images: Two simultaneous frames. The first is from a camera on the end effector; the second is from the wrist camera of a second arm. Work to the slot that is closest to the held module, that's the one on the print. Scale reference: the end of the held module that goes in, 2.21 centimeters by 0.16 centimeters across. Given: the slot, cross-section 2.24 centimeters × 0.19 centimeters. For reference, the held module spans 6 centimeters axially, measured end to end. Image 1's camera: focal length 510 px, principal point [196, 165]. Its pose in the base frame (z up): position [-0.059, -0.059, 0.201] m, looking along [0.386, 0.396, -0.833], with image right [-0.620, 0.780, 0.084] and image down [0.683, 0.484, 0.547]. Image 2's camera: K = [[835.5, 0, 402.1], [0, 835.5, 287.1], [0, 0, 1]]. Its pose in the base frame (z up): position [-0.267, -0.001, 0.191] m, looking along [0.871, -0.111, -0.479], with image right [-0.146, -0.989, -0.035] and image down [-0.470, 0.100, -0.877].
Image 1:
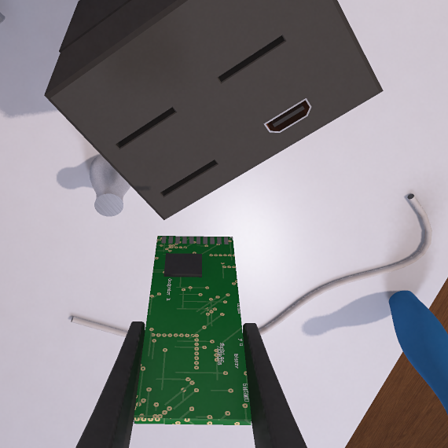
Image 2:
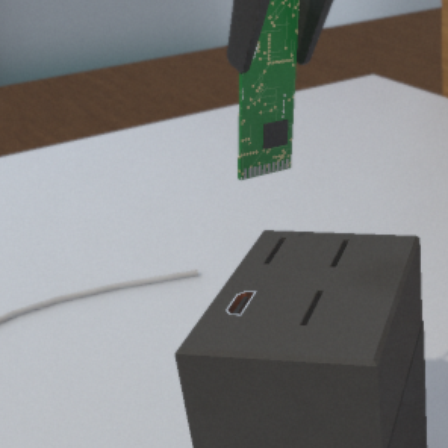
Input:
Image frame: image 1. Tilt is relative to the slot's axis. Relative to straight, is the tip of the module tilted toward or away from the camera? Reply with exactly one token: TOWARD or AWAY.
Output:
AWAY
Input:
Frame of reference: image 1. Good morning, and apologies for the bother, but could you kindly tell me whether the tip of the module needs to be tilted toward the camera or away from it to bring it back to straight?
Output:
Toward
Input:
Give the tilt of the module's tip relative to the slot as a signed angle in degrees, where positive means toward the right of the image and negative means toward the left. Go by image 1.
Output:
+4°
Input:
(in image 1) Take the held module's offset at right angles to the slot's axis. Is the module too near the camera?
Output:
No
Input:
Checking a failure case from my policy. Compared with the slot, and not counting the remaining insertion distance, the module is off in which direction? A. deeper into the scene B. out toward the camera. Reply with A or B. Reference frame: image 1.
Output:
A
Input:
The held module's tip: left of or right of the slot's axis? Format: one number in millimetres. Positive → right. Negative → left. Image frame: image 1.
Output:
-0.2
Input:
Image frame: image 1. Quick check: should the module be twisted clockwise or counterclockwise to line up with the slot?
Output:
counterclockwise
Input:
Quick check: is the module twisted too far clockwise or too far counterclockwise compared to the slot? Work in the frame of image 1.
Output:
clockwise
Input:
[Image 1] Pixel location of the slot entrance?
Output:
[188, 178]
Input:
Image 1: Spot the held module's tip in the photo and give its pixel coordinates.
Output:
[195, 238]
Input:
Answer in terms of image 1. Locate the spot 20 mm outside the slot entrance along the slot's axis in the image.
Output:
[193, 215]
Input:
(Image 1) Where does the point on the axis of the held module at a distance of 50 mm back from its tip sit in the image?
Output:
[193, 377]
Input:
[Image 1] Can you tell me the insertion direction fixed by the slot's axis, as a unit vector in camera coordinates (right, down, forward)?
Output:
[-0.08, -0.55, 0.83]
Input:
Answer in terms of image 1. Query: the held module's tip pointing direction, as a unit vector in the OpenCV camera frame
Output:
[0.01, -0.45, 0.89]
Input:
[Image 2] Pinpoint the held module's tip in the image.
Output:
[264, 173]
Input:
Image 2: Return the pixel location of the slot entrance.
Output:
[275, 249]
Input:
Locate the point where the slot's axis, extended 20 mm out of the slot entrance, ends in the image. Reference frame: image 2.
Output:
[269, 199]
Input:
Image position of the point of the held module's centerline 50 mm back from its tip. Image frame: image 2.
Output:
[269, 28]
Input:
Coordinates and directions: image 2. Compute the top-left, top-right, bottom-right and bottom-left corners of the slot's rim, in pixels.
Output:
[281, 236], [286, 236], [268, 263], [263, 263]
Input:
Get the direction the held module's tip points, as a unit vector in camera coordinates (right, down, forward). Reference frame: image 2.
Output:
[-0.11, 0.86, 0.49]
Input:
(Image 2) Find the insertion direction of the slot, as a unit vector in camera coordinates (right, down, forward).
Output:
[0.03, 0.88, 0.48]
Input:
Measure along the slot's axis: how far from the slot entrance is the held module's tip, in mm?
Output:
29.3 mm
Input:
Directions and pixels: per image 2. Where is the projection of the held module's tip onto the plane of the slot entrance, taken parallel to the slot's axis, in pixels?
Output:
[274, 249]
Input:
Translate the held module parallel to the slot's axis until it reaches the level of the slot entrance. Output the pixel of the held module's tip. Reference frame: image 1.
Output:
[188, 180]
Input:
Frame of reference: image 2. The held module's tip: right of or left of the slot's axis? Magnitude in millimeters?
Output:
Left, 0.4 mm
